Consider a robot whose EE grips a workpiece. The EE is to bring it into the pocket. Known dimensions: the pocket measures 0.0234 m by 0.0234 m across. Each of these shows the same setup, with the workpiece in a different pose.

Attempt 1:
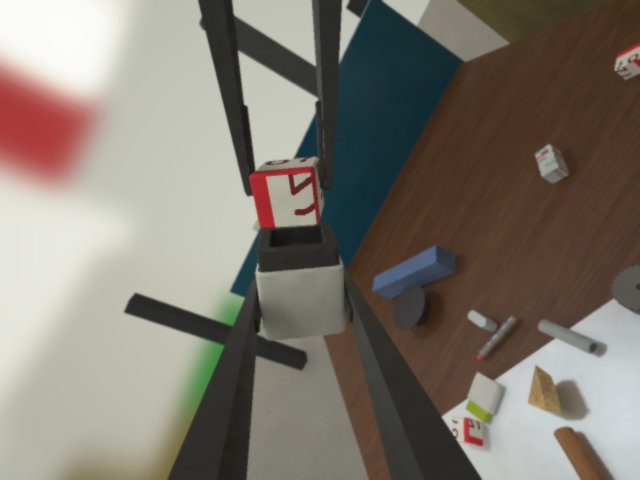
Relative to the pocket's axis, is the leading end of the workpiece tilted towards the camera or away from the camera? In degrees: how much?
5.7° away
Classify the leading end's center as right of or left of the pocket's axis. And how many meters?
0.0005 m left
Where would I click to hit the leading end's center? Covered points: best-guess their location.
(293, 216)

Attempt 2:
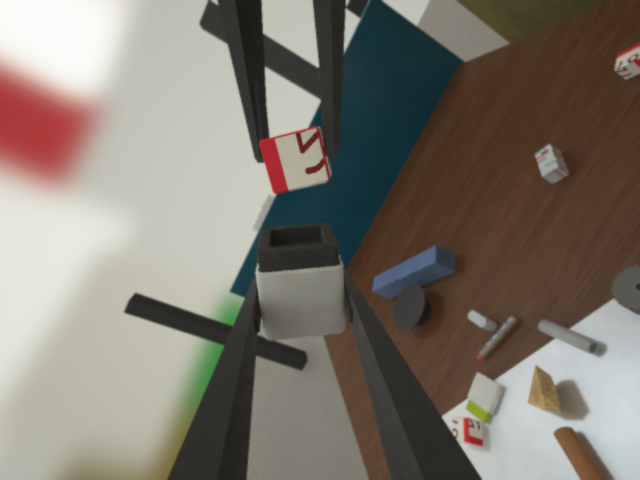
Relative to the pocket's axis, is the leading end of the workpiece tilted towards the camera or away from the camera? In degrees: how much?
3.5° towards
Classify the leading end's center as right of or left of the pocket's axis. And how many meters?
0.0050 m right
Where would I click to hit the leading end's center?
(304, 184)
